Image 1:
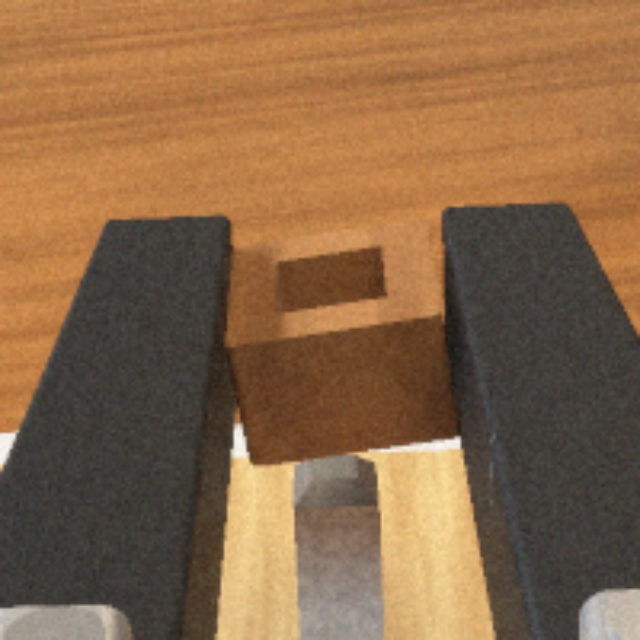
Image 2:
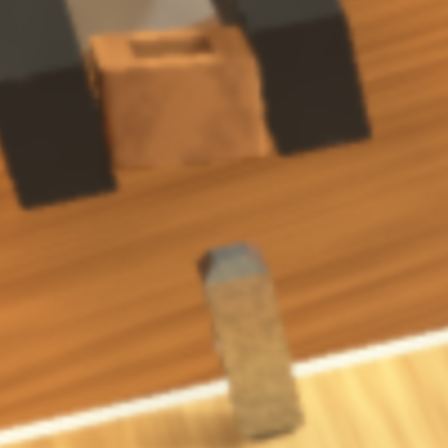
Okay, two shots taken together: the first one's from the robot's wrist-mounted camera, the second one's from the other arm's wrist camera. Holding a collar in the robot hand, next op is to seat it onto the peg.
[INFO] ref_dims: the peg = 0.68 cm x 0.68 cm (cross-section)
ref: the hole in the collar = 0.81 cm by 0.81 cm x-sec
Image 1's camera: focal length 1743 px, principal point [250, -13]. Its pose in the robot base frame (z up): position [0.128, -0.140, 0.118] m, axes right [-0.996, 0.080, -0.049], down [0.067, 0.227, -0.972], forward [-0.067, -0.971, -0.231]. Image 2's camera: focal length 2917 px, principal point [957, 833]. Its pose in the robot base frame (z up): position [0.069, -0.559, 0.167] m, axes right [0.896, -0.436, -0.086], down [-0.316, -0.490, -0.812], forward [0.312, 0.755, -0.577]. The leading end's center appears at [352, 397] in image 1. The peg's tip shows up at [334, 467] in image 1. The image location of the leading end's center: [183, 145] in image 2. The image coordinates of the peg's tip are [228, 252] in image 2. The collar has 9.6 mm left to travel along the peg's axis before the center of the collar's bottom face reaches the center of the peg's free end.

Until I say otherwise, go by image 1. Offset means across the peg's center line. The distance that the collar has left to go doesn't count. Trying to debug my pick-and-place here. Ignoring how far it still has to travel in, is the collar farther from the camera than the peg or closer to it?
Closer
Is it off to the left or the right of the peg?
right
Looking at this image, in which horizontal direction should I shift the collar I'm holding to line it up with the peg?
To the left.
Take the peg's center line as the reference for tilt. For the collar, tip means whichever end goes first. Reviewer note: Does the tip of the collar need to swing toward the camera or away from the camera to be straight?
The tip needs to swing 4.9° toward the camera.
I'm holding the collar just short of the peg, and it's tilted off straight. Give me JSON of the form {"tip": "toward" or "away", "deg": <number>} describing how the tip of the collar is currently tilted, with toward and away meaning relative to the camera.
{"tip": "away", "deg": 4.9}
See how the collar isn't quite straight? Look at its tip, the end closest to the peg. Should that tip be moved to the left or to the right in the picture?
Left
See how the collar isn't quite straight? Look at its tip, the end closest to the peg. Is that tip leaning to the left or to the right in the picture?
Right
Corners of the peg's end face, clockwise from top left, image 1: [312, 456], [356, 455], [357, 477], [312, 479]
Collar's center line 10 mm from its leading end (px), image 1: [330, 280]
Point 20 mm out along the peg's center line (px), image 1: [325, 234]
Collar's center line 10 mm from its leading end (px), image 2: [171, 48]
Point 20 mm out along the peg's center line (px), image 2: [182, 67]
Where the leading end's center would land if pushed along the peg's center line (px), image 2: [204, 231]
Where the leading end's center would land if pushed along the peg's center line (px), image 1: [357, 511]
